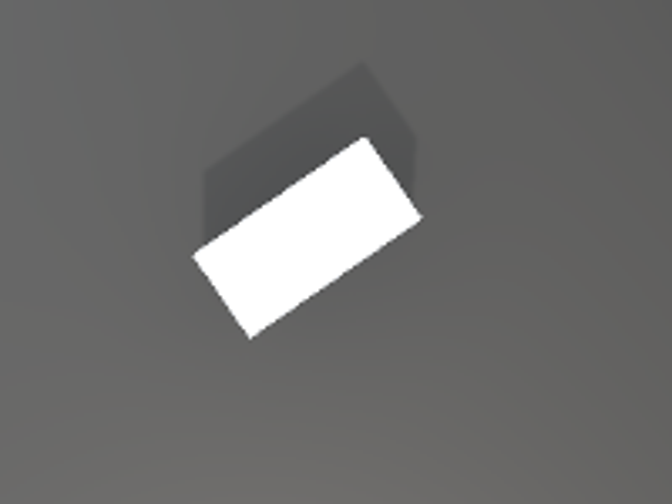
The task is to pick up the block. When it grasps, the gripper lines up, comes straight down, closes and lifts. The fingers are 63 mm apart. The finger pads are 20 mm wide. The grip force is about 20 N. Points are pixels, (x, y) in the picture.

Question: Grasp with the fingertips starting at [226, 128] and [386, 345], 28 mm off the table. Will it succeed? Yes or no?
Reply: Yes
